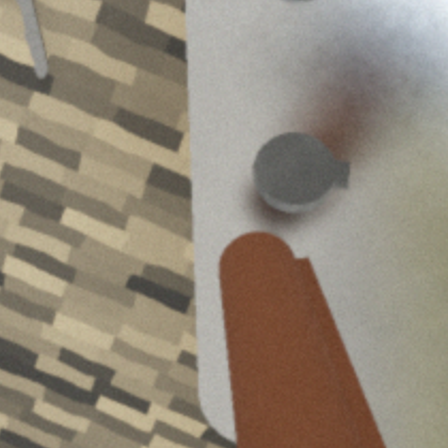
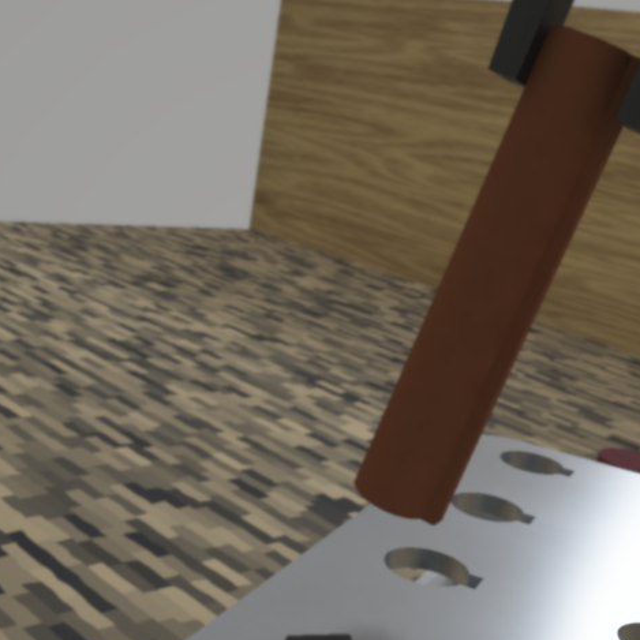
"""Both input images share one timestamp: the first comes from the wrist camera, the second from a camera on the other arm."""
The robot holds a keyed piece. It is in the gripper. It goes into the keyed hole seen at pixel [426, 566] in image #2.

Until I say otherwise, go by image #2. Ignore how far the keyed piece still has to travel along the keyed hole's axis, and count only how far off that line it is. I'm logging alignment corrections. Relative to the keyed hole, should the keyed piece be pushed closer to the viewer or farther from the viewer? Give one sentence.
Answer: It should be pushed farther from the viewer.

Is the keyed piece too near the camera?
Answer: Yes

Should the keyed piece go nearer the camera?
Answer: No

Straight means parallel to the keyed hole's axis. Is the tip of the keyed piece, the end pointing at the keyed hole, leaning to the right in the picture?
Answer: No

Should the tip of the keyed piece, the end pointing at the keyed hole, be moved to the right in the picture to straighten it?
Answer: Yes

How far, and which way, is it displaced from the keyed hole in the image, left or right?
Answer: 10.1 mm left

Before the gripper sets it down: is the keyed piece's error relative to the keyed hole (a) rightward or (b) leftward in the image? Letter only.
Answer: b
